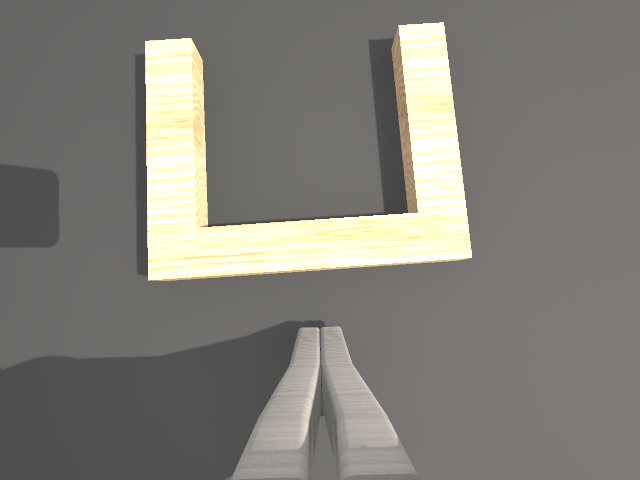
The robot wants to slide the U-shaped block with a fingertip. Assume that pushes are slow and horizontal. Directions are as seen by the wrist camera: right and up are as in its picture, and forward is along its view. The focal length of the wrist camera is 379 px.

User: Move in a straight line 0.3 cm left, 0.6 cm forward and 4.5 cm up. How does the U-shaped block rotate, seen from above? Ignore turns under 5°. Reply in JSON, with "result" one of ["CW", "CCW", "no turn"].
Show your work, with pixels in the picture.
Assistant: The push goes from [320, 349] to [311, 220].
In the picture, it goes mostly up.
The center of mass is at [305, 180].
The push's line passes through the center of mass.
Pushing up, through the center of mass, slides it with almost no turn.
Answer: {"result": "no turn"}
